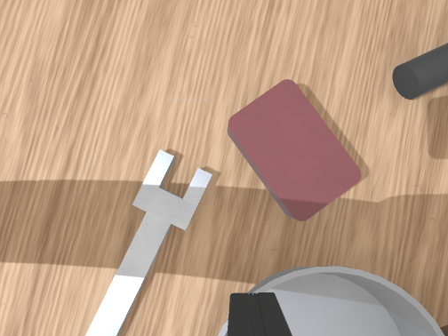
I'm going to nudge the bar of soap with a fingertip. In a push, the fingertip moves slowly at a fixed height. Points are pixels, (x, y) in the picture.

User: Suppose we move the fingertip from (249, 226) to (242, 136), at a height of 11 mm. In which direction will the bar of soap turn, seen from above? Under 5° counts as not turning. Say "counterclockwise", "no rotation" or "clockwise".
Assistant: clockwise
